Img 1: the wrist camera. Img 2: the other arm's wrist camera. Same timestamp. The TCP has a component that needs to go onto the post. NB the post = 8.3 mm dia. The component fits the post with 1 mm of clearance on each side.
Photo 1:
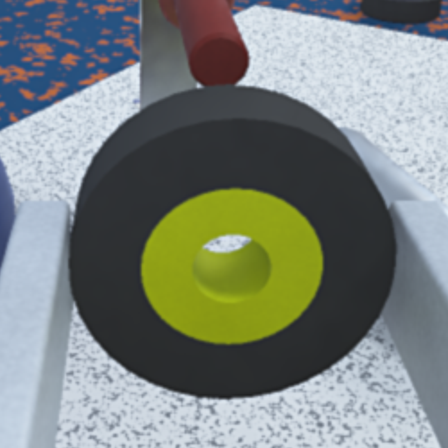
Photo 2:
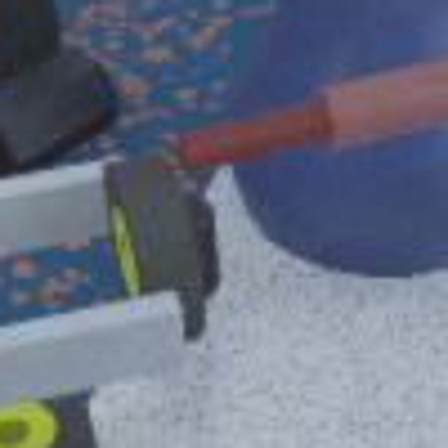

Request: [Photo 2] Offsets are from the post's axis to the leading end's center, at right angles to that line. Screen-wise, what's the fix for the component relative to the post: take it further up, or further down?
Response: Take it further up on the screen.
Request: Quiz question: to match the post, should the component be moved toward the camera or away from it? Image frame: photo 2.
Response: Toward it
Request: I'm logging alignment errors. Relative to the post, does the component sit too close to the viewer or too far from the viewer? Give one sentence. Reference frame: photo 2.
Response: It sits too far from the viewer.
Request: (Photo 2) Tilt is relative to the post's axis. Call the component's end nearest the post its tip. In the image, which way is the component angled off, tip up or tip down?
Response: Tip down
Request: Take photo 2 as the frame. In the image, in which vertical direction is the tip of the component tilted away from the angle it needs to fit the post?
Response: Down
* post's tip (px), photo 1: (219, 63)
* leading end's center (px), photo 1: (223, 221)
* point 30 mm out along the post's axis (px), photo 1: (254, 166)
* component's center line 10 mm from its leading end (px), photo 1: (229, 259)
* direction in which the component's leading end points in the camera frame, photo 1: [0.00, -0.39, 0.92]
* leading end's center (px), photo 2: (180, 247)
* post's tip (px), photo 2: (180, 155)
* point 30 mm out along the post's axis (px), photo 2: (43, 189)
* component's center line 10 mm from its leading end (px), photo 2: (137, 256)
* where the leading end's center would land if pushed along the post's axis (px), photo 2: (191, 244)
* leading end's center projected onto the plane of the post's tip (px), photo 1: (220, 212)
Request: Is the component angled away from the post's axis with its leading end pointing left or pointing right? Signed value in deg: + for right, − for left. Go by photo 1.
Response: 1
